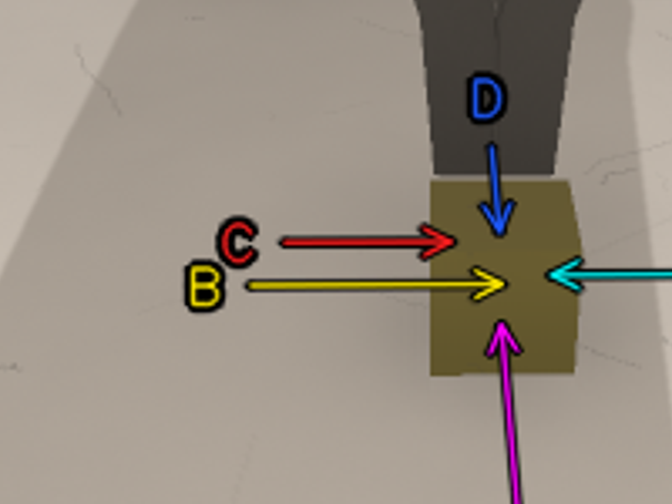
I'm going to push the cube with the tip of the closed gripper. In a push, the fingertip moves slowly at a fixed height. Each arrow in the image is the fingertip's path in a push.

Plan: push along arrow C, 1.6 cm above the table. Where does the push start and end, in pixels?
From [284, 242] to [450, 241]

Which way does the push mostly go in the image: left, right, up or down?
right

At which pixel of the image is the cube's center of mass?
[501, 275]

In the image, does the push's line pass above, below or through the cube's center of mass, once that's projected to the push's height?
Through it

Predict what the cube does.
It slides along with almost no turn.
